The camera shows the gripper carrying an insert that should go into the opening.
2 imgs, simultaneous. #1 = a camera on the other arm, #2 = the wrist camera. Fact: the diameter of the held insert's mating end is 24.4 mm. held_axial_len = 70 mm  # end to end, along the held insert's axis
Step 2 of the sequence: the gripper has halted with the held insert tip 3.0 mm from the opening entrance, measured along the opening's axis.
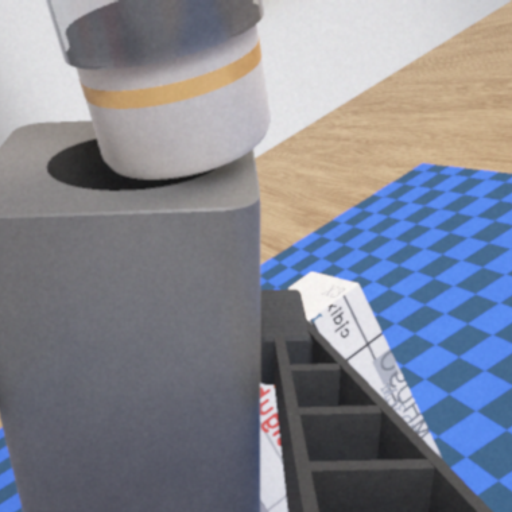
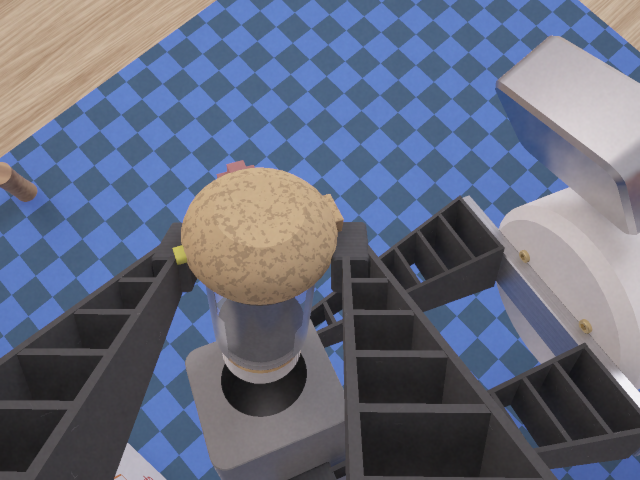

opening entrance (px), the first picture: (136, 158)
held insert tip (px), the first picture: (187, 141)
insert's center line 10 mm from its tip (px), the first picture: (171, 71)
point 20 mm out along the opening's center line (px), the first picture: (122, 12)
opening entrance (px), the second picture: (263, 374)
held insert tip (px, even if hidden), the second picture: (261, 346)
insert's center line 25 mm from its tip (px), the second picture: (261, 309)
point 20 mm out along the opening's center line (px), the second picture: (254, 341)
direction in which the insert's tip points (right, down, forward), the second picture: [-0.08, 0.56, 0.82]
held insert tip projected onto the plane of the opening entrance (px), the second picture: (262, 351)
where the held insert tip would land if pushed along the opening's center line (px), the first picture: (188, 161)
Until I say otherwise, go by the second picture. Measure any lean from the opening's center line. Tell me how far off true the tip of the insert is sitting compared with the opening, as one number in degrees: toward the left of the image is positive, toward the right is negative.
5°
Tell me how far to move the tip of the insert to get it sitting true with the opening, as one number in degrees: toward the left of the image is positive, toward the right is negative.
-5°
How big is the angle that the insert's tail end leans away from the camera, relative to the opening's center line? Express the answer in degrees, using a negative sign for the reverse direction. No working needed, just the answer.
-9
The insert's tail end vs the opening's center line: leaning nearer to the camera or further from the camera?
nearer
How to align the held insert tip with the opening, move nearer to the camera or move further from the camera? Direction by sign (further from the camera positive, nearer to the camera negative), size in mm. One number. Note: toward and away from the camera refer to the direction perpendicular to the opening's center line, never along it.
-7.9
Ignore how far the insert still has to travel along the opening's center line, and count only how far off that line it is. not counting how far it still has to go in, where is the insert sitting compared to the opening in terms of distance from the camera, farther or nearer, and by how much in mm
farther, 7.9 mm
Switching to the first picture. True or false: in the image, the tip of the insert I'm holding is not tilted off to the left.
True
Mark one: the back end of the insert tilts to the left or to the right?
left
